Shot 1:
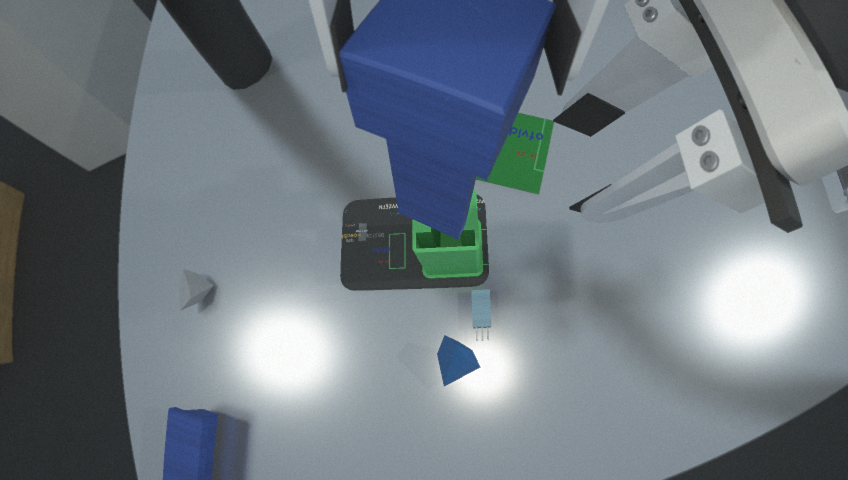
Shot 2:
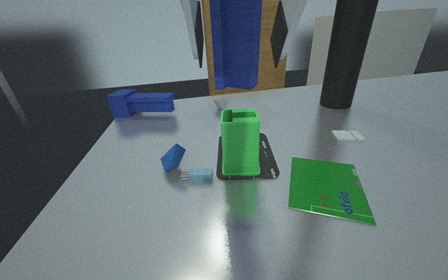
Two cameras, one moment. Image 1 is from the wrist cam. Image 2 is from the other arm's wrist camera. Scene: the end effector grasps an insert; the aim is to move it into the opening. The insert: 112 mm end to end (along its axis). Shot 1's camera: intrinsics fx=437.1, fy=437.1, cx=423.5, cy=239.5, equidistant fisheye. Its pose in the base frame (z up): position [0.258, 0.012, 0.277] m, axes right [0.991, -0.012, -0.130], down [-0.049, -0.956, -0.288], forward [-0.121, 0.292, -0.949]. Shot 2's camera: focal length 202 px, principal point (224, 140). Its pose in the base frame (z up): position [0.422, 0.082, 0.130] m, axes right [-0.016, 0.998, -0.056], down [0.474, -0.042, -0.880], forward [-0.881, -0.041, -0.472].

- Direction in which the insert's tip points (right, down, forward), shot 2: [0.04, 0.82, 0.58]
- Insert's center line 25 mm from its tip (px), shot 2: (238, 55)
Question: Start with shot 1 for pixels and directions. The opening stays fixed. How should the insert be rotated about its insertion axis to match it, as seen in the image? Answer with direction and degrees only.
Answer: counterclockwise 26 degrees
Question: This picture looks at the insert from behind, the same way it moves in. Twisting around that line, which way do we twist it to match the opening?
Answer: Counterclockwise.
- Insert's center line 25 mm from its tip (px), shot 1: (443, 176)
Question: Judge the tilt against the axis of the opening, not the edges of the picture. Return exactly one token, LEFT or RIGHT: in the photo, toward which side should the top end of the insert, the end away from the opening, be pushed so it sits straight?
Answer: LEFT
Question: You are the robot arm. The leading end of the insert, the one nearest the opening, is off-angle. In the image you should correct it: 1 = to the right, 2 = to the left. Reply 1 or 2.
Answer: 1
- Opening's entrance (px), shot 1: (444, 219)
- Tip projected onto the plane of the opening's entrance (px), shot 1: (446, 219)
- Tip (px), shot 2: (238, 85)
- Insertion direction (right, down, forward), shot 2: [0.06, 0.88, 0.47]
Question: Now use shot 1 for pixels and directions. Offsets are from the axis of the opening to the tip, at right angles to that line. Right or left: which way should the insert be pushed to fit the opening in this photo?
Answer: It should be pushed to the left.
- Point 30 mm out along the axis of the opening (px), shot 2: (238, 82)
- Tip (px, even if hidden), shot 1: (441, 199)
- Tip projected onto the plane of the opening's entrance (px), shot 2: (239, 115)
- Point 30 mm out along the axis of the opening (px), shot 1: (439, 197)
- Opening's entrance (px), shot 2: (239, 114)
